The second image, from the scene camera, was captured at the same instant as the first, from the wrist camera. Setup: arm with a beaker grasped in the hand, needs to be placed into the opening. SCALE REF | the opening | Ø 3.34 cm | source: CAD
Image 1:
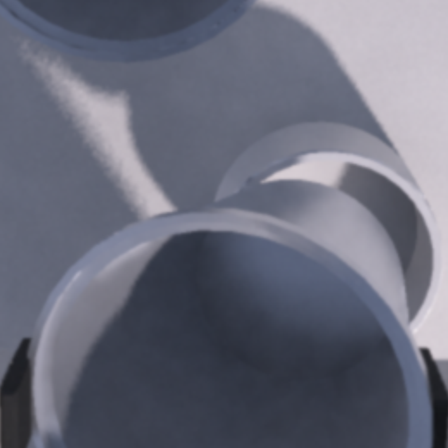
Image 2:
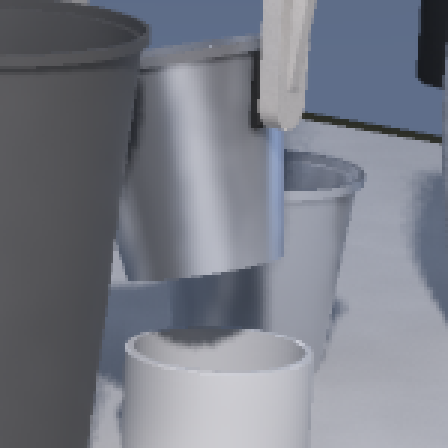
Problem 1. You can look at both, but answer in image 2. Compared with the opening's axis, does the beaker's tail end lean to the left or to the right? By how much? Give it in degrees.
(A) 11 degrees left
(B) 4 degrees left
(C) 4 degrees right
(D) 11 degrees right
A

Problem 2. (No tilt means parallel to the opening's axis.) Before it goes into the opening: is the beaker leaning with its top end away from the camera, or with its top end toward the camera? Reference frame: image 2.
away

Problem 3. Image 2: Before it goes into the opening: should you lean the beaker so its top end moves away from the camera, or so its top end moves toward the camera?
toward

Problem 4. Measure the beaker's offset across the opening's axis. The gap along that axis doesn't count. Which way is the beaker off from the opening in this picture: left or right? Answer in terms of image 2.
left

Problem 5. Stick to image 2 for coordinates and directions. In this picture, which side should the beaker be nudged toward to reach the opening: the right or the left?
It should be nudged toward the right.

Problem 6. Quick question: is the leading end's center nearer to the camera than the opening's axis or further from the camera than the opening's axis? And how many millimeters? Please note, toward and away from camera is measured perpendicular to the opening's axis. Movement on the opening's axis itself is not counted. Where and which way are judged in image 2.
further, 4.9 mm

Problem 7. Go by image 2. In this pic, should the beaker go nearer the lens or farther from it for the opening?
Nearer
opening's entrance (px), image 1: (326, 264)
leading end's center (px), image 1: (295, 283)
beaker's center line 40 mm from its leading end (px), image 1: (226, 403)
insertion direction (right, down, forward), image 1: [0.00, -0.24, 0.97]
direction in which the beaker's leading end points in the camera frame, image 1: [0.23, -0.23, 0.94]
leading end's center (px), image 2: (205, 266)
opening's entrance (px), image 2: (219, 348)
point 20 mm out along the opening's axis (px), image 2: (224, 248)
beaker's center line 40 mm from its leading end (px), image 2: (174, 63)
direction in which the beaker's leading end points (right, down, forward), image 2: [0.15, 0.98, 0.10]
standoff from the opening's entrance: 15.1 mm
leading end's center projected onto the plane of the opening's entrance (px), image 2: (202, 341)
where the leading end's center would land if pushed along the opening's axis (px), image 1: (291, 249)
